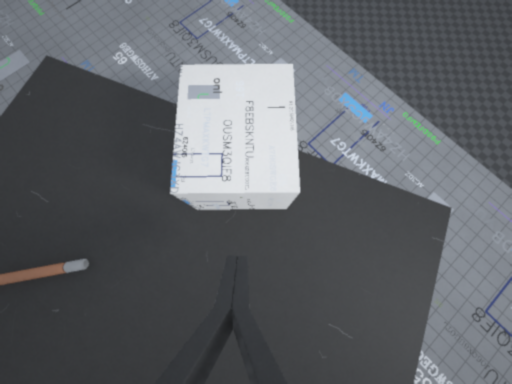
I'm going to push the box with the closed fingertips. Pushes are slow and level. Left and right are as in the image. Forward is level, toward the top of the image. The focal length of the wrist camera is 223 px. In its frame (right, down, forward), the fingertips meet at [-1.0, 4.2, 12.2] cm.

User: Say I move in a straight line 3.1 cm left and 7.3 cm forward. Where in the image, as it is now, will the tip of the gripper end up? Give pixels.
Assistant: [189, 144]

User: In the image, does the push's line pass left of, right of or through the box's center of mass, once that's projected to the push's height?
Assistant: Left of it

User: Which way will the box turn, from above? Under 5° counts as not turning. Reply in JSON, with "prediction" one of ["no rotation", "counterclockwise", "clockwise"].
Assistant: {"prediction": "clockwise"}
